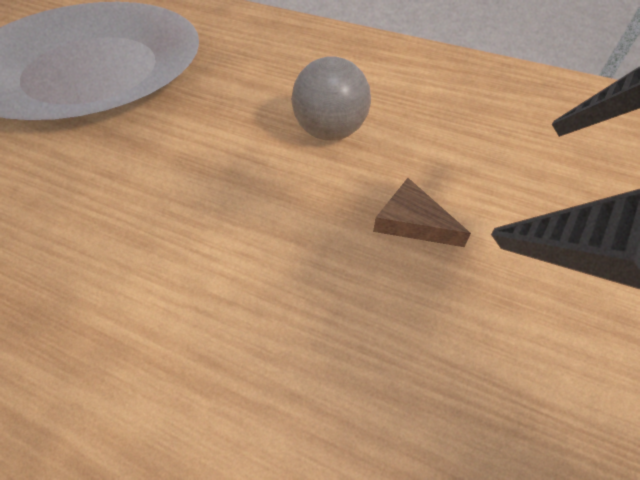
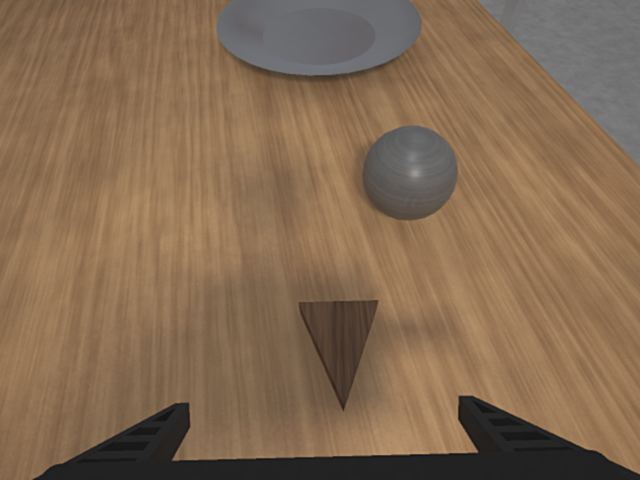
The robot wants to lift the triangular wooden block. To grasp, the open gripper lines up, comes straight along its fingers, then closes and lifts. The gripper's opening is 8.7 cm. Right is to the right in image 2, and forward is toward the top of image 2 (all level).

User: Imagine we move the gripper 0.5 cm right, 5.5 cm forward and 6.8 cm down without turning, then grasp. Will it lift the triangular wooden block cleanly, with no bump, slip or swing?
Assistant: Yes.
